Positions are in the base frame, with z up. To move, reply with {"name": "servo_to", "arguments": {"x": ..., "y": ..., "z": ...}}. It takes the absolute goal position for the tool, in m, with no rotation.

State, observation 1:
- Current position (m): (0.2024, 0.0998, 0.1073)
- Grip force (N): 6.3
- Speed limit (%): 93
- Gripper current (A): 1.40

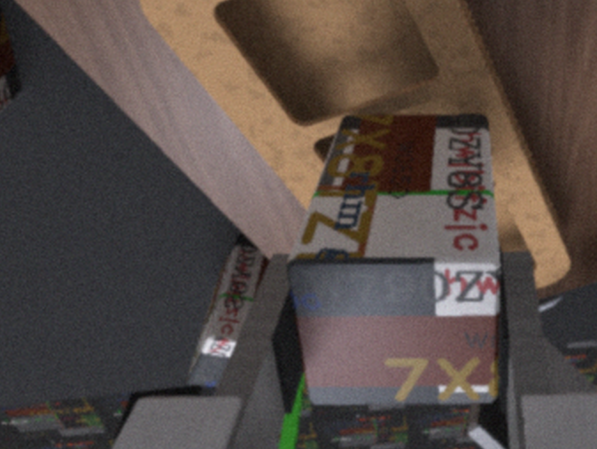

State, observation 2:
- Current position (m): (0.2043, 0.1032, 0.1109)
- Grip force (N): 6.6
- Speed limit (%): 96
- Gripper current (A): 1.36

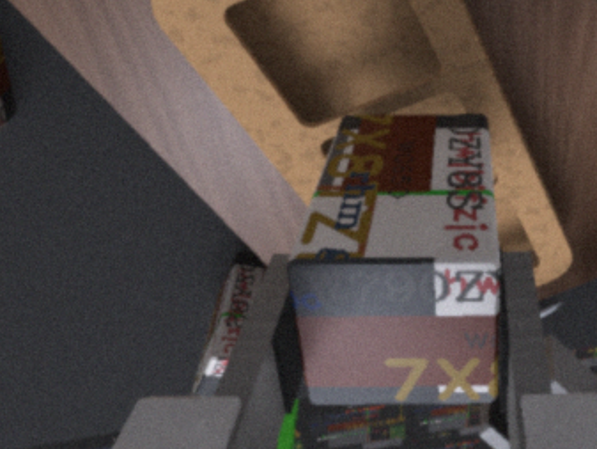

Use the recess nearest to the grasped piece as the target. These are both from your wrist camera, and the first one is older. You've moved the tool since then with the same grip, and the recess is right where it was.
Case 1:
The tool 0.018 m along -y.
{"name": "servo_to", "arguments": {"x": 0.2043, "y": 0.0852, "z": 0.1109}}
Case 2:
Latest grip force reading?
6.6 N
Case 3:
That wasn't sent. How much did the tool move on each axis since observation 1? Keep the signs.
(0.0019, 0.0034, 0.0036)
